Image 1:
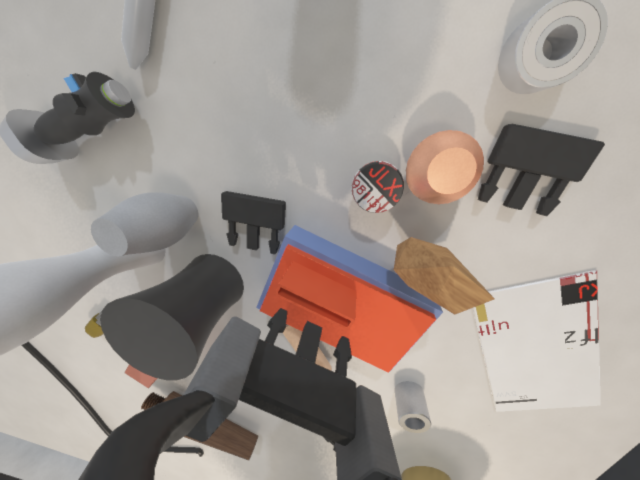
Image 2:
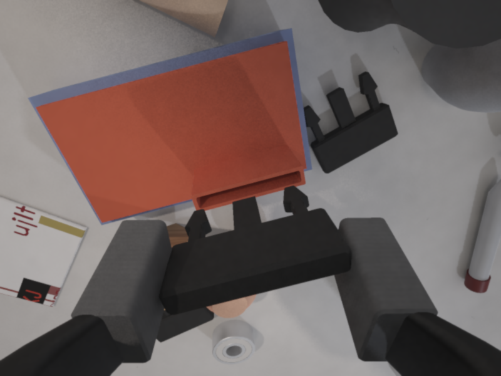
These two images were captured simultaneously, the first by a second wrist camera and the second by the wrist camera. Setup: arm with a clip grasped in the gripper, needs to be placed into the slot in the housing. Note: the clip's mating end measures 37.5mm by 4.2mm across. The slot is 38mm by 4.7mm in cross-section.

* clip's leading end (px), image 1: (313, 326)
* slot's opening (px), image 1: (314, 307)
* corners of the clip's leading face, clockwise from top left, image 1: (280, 307), (349, 338), (345, 344), (277, 313)
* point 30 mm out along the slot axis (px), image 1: (297, 360)
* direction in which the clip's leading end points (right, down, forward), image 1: [0.17, -0.42, 0.89]
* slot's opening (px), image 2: (249, 189)
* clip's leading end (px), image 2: (245, 203)
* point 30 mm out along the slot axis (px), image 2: (262, 241)
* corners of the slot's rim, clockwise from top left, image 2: (195, 197), (299, 170), (301, 181), (199, 208)
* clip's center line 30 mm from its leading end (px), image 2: (254, 264)
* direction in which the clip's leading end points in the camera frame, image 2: [-0.08, -0.41, 0.91]
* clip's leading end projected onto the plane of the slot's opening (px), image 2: (242, 189)
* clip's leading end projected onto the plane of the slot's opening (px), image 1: (317, 310)
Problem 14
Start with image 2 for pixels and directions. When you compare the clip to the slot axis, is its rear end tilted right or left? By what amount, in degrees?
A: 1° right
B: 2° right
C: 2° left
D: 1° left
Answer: C
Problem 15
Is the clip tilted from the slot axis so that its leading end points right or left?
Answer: right
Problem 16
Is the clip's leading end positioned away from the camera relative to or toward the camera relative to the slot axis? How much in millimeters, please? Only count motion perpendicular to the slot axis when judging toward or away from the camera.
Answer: toward, 1 mm
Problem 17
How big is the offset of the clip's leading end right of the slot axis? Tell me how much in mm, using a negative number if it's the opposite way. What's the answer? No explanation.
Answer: -2
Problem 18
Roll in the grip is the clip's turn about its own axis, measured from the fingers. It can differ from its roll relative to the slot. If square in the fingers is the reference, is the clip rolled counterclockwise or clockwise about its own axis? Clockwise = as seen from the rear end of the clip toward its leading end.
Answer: counterclockwise
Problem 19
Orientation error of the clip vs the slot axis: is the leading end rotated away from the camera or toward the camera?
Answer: away
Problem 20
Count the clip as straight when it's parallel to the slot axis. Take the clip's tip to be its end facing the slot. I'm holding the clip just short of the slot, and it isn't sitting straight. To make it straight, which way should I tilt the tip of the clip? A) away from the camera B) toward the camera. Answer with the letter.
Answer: B
